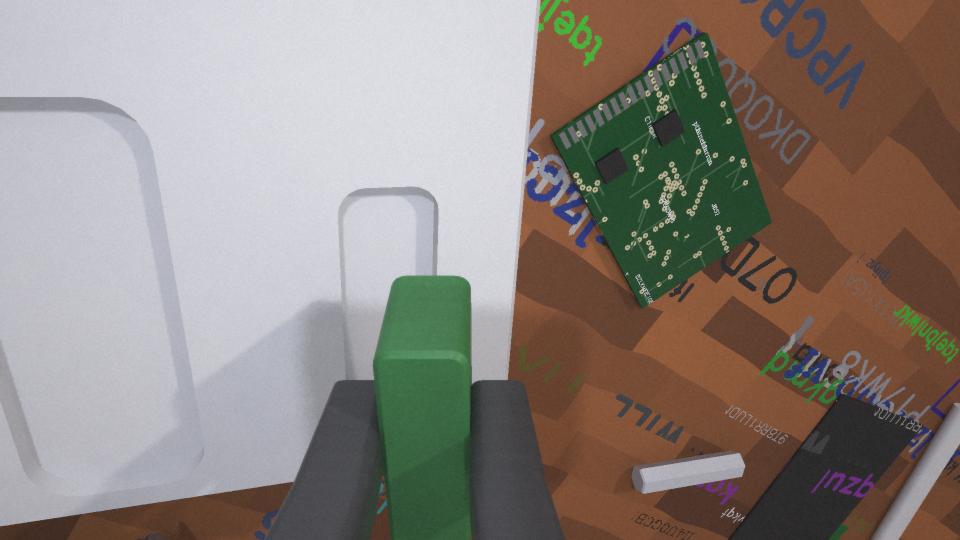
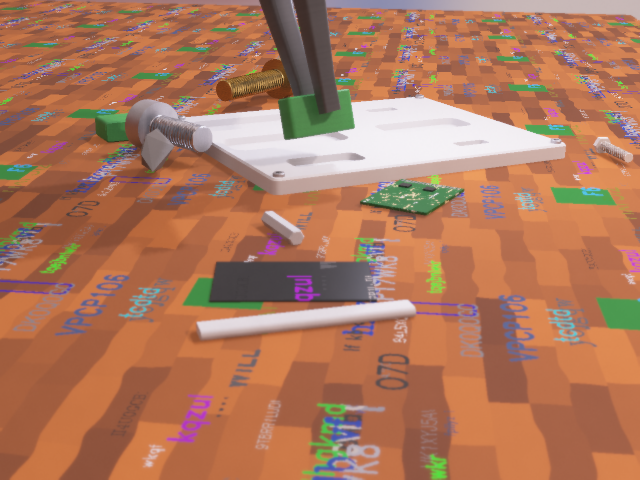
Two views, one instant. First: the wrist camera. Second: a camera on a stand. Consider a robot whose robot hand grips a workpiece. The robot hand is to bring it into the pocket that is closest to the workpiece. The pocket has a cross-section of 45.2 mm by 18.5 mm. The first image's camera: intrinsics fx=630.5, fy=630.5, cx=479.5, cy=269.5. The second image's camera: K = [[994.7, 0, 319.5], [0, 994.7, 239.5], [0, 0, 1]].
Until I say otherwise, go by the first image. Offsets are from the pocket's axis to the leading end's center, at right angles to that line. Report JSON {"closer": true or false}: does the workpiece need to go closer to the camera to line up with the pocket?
{"closer": true}

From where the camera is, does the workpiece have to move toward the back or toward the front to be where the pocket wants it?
front

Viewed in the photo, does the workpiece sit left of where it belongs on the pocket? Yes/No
No

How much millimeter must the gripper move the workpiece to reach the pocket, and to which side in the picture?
3.6 mm to the left

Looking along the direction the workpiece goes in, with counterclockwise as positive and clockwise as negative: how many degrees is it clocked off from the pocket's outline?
3°

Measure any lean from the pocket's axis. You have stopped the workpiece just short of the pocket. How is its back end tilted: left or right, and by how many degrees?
Left, 16°
